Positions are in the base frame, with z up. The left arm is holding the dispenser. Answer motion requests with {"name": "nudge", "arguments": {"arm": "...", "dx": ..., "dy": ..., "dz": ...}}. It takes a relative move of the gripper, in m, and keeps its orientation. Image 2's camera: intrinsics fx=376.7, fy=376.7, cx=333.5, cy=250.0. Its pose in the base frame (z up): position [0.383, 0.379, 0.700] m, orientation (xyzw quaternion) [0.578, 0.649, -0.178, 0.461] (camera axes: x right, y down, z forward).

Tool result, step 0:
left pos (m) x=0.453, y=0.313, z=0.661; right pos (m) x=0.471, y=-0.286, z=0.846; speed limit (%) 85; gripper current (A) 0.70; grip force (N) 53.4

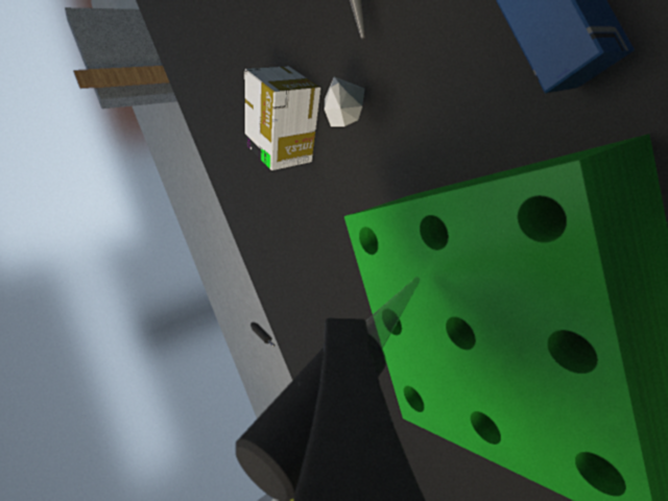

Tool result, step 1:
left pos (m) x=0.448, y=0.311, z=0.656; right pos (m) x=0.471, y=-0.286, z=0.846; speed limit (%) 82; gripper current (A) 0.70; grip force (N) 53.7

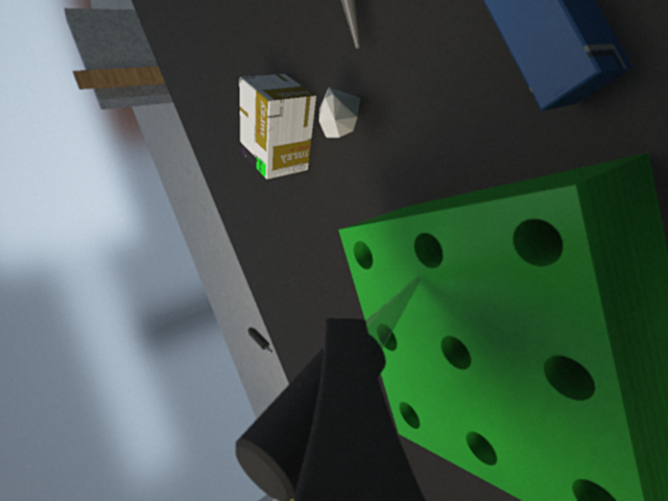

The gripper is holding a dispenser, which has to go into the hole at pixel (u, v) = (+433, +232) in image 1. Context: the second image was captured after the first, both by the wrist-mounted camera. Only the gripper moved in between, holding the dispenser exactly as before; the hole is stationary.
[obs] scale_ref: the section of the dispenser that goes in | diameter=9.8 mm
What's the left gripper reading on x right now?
0.448
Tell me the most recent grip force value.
53.7 N
